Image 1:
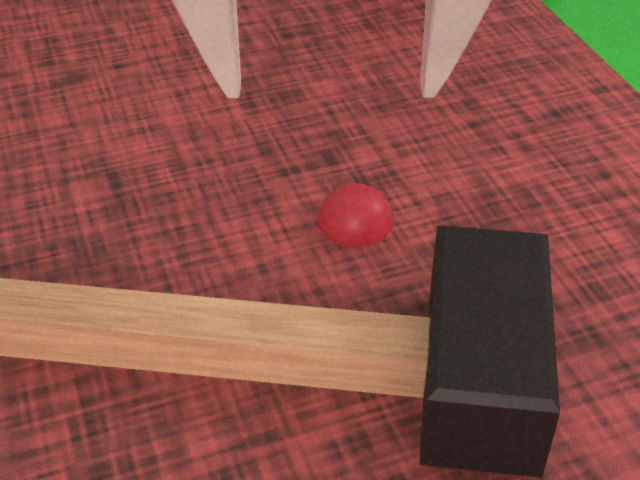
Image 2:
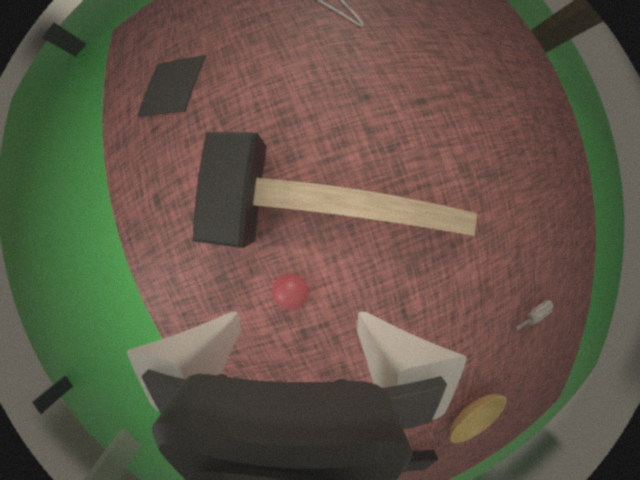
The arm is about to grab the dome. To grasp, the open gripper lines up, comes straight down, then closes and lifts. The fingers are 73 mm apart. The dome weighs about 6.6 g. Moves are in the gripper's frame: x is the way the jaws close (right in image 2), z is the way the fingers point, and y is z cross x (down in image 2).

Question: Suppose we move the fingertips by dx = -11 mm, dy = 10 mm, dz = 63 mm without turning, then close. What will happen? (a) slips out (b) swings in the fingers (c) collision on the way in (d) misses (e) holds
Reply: a

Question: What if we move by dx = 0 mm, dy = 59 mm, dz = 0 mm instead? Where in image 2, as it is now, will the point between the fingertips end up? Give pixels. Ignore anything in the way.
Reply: [301, 391]

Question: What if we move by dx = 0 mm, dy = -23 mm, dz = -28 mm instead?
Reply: [291, 308]

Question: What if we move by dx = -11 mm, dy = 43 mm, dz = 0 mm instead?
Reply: [284, 376]

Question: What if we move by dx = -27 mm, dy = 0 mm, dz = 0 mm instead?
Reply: [253, 322]
